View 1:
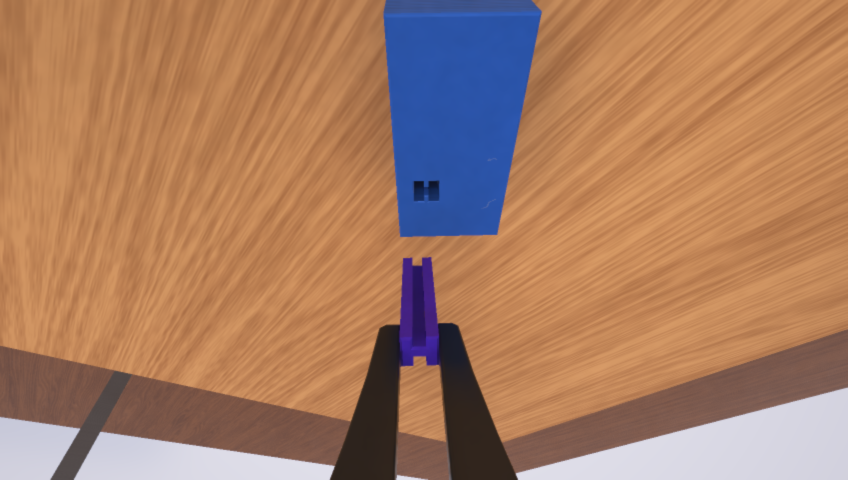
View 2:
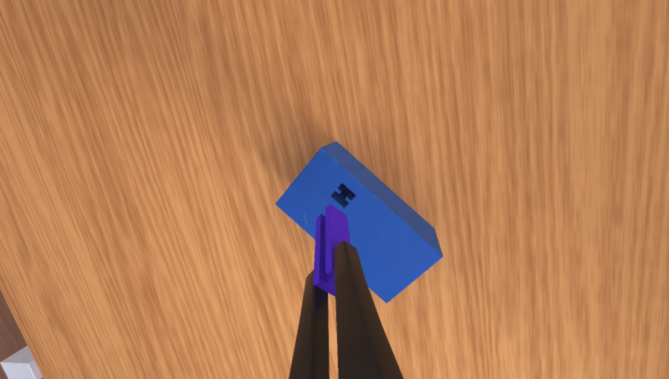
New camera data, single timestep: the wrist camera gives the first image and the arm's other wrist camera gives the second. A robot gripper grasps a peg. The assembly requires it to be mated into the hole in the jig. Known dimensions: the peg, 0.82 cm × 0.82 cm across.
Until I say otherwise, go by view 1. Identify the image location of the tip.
[417, 268]
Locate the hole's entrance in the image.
[426, 191]
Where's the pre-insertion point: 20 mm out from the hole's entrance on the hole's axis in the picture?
[428, 229]
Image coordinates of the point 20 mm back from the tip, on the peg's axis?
[418, 311]
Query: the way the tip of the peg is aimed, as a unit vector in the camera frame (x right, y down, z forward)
[-0.03, -0.45, 0.89]
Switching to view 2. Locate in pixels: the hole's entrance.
[342, 195]
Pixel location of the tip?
[331, 216]
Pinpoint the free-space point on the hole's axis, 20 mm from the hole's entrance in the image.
[334, 208]
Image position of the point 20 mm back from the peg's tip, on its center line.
[332, 250]
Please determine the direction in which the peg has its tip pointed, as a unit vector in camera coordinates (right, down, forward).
[-0.03, -0.45, 0.89]
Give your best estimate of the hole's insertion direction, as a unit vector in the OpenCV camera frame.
[0.22, -0.25, 0.94]
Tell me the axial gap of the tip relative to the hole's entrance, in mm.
36.8
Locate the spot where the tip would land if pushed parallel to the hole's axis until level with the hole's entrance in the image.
[348, 191]
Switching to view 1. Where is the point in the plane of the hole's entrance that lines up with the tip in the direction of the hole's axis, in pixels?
[416, 190]
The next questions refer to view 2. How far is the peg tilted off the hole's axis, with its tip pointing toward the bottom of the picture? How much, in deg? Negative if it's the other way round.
-12
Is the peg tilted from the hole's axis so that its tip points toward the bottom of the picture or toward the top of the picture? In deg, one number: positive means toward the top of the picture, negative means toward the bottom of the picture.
12
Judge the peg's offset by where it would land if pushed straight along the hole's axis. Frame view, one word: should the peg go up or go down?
down
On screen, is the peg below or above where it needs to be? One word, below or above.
above
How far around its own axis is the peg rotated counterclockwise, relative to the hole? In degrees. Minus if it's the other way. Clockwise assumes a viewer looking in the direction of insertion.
0
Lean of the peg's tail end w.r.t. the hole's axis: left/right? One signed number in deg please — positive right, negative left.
14
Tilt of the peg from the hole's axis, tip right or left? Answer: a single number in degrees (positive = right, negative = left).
-14
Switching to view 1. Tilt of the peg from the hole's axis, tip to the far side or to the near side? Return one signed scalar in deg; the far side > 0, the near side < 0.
19
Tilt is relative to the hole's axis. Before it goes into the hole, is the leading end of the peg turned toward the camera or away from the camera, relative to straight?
away
